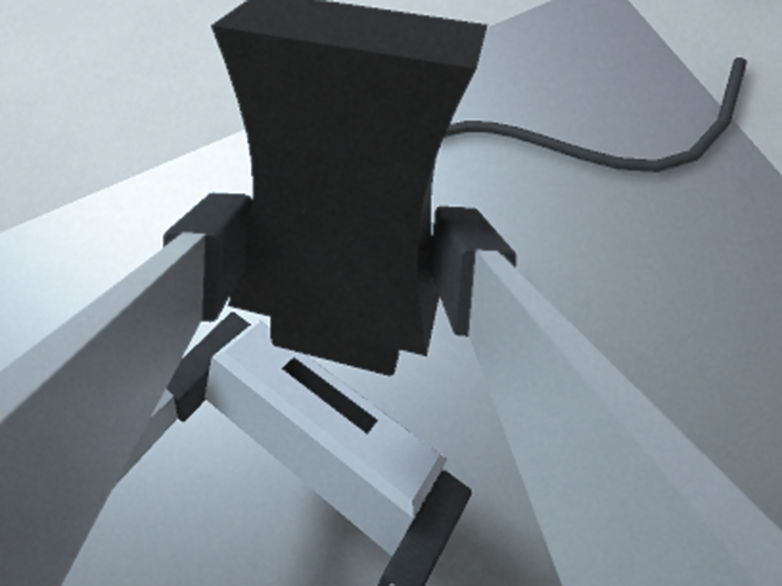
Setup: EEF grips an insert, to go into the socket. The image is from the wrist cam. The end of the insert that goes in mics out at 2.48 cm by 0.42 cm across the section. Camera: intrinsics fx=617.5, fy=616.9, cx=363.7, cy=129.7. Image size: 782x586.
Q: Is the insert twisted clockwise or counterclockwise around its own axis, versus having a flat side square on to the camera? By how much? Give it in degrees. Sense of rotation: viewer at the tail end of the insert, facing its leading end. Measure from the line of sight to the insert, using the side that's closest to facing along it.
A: clockwise, 13.9°
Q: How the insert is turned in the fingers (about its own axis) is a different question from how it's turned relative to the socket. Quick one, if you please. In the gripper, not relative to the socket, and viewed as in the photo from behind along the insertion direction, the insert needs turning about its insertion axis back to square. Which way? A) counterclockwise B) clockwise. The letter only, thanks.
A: A
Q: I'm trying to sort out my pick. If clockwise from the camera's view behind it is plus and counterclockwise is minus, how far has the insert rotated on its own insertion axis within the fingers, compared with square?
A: 13.9°
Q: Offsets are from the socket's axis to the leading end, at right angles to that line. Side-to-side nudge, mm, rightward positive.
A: 2 mm
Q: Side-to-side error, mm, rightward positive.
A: -2 mm
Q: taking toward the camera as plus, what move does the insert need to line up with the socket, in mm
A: -14 mm
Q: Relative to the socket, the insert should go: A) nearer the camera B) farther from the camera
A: B
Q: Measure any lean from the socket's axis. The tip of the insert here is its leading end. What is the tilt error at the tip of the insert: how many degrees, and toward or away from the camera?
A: 2.4° away from the camera
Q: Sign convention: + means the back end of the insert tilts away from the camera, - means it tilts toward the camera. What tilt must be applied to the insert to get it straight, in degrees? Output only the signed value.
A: +2.4
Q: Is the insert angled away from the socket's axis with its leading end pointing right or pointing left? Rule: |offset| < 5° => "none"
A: right
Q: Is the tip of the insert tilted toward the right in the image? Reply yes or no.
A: yes
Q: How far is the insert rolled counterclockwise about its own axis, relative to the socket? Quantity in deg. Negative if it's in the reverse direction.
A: 18.5
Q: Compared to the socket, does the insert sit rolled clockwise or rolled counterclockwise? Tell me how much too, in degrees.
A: counterclockwise, 18.5°
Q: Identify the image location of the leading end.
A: (334, 353)
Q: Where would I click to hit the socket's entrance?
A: (328, 393)
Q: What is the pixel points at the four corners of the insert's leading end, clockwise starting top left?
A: (281, 331), (395, 360), (390, 376), (273, 346)
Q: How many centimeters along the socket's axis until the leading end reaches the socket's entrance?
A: 2.9 cm
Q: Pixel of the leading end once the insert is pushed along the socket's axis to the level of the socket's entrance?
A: (305, 443)
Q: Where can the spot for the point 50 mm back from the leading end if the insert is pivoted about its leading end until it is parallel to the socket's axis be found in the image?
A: (402, 139)
